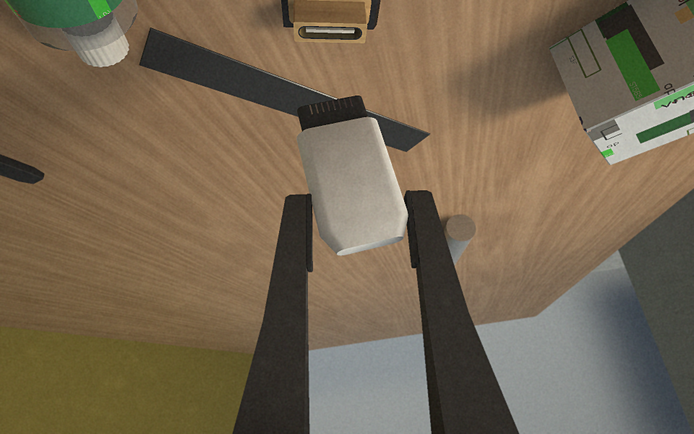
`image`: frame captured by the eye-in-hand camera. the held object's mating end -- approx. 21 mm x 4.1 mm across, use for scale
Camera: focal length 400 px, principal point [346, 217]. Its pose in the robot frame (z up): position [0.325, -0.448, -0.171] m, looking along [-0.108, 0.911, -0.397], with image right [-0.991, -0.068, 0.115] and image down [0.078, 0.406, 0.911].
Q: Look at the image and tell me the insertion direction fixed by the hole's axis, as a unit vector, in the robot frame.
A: [-0.07, 0.00, -1.00]
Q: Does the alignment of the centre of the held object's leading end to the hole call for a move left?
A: no
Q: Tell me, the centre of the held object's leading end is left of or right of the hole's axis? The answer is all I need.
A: left
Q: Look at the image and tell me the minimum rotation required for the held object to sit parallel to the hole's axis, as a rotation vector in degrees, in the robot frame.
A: [1, 12, 0]
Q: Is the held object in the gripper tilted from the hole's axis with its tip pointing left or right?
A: left
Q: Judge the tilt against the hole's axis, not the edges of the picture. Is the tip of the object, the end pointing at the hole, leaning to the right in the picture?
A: No
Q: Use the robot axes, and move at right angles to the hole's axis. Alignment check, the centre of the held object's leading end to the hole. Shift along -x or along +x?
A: -x
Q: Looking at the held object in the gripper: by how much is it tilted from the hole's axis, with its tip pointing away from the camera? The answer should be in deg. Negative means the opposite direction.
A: -1
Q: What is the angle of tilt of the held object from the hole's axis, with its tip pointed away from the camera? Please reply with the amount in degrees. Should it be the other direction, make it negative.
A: -1
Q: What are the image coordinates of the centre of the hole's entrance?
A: [330, 33]
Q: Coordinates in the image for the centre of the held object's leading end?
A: [329, 104]
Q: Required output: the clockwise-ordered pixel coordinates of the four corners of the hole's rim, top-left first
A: [299, 26], [361, 28], [359, 38], [300, 37]
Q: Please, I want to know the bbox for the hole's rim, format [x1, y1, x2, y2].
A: [299, 26, 361, 38]
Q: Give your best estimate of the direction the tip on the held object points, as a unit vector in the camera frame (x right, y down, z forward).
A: [-0.24, -0.90, 0.37]
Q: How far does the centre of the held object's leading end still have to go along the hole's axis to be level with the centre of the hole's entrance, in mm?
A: 31.0 mm
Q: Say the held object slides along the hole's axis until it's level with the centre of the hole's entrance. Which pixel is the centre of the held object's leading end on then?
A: [327, 32]
